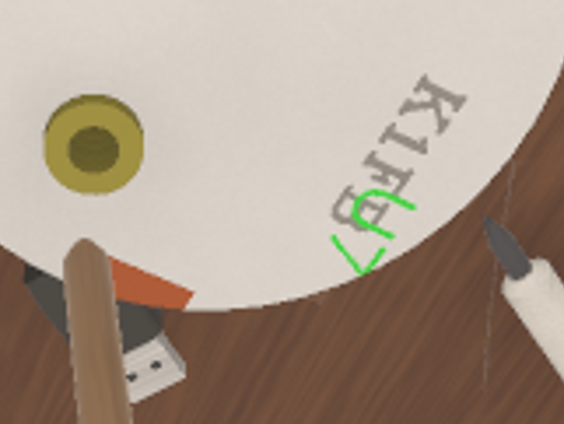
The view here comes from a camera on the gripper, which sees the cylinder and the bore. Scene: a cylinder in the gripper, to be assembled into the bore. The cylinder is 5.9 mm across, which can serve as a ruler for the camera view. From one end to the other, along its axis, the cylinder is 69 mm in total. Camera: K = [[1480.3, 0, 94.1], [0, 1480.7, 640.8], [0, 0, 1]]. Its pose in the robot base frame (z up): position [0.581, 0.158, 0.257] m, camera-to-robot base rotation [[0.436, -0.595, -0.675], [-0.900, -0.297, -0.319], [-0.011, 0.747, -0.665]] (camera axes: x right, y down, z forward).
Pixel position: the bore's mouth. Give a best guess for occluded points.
(93, 150)
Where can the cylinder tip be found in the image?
(84, 247)
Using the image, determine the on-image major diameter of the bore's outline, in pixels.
52 px
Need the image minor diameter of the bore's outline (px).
47 px
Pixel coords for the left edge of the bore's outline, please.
(67, 149)
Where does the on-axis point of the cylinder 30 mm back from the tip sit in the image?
(104, 413)
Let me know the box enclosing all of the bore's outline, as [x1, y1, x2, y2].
[67, 126, 119, 173]
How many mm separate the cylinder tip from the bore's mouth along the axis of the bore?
24.3 mm
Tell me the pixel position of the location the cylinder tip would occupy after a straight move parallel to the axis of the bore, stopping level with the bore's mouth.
(87, 144)
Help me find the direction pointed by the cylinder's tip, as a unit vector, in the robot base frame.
[0.01, 0.10, -0.99]
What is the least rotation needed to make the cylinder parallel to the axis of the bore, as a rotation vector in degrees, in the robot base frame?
[-6, 0, 0]
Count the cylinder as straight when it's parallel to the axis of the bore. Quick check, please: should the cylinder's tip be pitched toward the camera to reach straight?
No
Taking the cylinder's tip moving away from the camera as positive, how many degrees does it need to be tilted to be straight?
3°
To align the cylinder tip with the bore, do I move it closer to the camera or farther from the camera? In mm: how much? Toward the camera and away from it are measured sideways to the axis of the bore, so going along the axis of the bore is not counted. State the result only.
farther, 0.9 mm
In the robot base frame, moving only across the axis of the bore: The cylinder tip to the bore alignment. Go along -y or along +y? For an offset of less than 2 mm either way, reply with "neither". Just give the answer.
neither
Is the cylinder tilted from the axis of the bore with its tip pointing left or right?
left
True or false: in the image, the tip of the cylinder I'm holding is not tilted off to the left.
False
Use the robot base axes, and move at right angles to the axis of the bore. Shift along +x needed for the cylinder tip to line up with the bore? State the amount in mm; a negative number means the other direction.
-0.4
